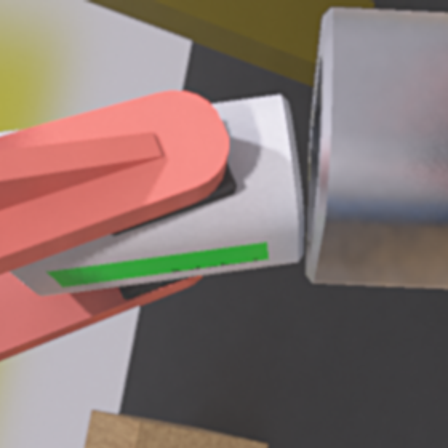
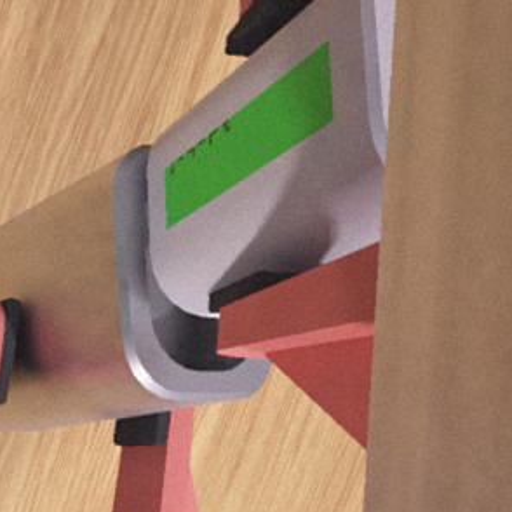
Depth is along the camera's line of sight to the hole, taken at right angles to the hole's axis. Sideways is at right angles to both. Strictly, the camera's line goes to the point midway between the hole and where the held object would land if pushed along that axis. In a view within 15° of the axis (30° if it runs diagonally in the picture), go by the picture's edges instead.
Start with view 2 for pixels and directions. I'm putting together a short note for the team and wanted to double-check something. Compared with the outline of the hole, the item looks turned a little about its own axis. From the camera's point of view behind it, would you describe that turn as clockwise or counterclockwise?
Clockwise
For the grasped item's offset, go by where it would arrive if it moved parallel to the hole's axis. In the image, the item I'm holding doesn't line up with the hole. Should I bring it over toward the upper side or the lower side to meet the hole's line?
lower
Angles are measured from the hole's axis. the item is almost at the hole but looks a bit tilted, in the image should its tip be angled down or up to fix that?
its tip should be angled up.
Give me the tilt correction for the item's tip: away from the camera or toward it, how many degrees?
Toward the camera, 8.1°
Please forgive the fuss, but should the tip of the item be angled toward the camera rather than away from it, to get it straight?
Yes
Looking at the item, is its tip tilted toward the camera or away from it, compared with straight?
away
